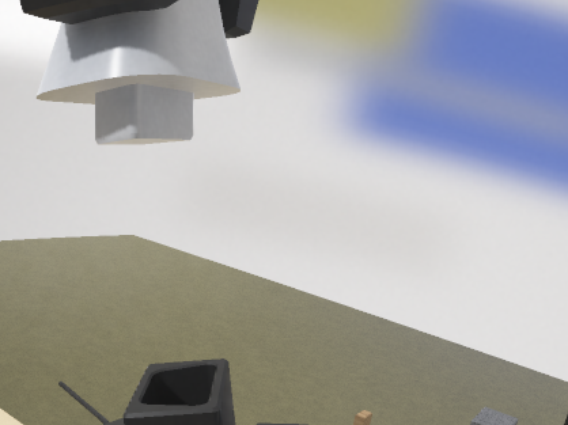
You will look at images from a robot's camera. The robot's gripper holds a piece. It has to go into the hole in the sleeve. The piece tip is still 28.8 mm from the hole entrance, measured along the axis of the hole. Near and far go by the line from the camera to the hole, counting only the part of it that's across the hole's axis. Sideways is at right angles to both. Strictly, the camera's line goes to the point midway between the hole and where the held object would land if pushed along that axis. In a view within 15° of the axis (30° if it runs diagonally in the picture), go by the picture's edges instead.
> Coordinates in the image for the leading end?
x=142, y=141

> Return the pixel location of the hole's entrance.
x=179, y=383

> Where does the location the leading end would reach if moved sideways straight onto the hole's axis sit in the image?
x=158, y=139

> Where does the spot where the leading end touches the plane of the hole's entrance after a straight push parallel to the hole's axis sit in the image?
x=162, y=374

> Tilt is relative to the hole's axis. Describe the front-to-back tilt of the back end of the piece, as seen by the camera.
Leaning away from the camera

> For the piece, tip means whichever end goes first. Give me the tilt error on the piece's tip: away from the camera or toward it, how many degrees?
Toward the camera, 2°

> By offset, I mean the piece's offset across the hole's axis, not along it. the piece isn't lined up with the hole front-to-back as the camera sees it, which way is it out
back, away from the camera

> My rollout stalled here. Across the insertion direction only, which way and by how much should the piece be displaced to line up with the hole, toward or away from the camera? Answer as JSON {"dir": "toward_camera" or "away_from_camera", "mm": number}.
{"dir": "toward_camera", "mm": 4}

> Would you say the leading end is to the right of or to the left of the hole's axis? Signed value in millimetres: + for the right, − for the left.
-2

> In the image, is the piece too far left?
Yes

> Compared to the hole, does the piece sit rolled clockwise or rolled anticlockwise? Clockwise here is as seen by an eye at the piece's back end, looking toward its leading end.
clockwise

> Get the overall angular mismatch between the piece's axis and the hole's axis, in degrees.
3°
